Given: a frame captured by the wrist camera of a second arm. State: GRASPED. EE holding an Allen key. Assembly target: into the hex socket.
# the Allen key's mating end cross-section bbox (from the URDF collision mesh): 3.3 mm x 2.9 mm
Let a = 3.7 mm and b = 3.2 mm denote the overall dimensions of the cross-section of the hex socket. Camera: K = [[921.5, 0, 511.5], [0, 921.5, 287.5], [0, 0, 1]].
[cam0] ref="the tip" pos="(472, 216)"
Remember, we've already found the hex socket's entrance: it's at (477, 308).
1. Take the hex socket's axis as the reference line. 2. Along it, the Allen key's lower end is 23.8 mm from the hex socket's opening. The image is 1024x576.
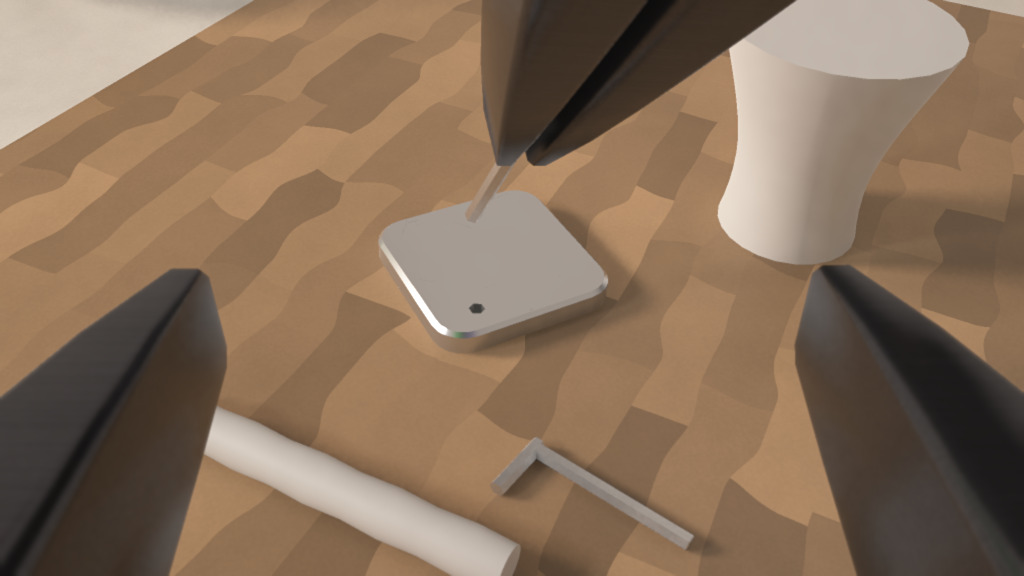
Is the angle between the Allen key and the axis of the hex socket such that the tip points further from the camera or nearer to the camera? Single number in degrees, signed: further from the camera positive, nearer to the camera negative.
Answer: +23
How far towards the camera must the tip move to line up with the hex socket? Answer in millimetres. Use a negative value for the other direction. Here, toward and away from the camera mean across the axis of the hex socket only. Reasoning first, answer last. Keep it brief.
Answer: Tip at (472, 216), hex socket at (477, 308)
Gap along the axis ≈ 23.8 mm
Pushed straight in, it lands at (471, 302)
Its miss has a component of 5.9 px further from the camera
Scale that way ≈ 3.06 px/mm
Offset = 5.9 / 3.06 = 1.9 mm
Answer: +1.9
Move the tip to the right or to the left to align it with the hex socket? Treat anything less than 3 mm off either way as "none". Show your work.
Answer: Tip at (472, 216), hex socket at (477, 308)
Gap along the axis ≈ 23.8 mm
Pushed straight in, it lands at (471, 302)
Its miss has a component of 5.7 px to the left
Scale that way ≈ 4.53 px/mm
Offset = 5.7 / 4.53 = 1.3 mm
Answer: none
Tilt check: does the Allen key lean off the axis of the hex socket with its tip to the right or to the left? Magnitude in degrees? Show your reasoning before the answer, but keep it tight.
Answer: Tip at (472, 216)
10 mm back along its center line: (487, 191)
If it were straight, that would be at (472, 176)
The difference has a component of 15.0 px to the right
At about 5.1 px/mm, that's 15.0 / 5.1 = 2.9 mm
Its top leans asin(2.9 / 10) = 17° that way, so its tip points to the left
Answer: Left, 17°
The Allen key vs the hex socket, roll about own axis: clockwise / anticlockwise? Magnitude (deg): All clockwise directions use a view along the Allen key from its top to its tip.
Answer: Clockwise, 3°
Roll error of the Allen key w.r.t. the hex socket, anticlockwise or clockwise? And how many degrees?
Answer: Clockwise, 3°
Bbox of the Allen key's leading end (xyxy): [464, 209, 479, 223]
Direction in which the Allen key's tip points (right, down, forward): [-0.33, 0.42, 0.85]
